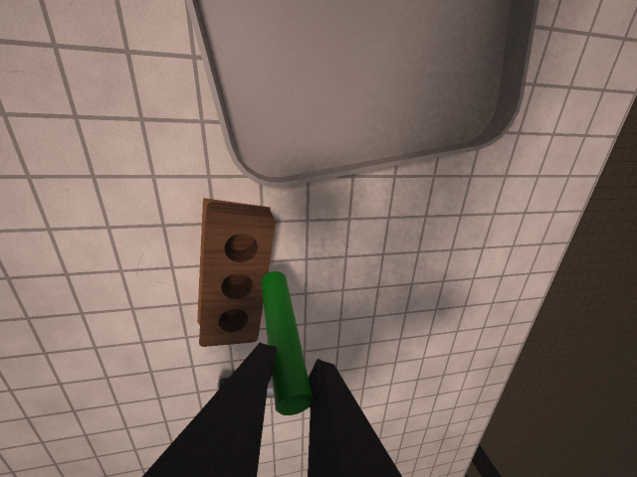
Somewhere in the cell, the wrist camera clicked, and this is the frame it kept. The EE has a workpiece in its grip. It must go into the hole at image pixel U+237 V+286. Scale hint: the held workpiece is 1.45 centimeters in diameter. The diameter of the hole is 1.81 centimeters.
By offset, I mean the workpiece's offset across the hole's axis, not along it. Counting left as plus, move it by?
21.1 mm

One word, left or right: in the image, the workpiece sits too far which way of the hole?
right

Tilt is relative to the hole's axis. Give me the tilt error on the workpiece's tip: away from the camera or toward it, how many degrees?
Toward the camera, 10°

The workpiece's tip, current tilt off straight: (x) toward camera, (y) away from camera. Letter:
x

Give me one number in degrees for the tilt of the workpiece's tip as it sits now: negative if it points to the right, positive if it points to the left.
-5°

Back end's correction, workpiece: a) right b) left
a

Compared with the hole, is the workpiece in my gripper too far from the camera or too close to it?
It's too close to the camera.
